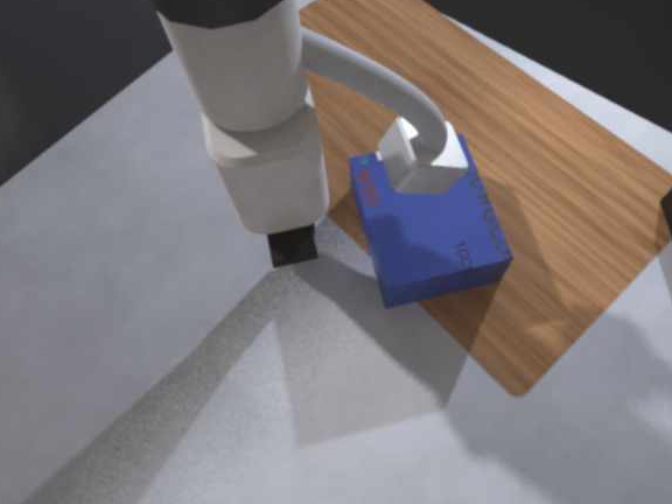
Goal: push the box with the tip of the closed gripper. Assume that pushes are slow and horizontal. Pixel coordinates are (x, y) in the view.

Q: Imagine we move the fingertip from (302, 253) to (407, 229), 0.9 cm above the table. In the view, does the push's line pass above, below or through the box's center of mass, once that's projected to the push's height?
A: Through it

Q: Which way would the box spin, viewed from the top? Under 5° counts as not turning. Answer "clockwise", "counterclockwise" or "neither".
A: neither
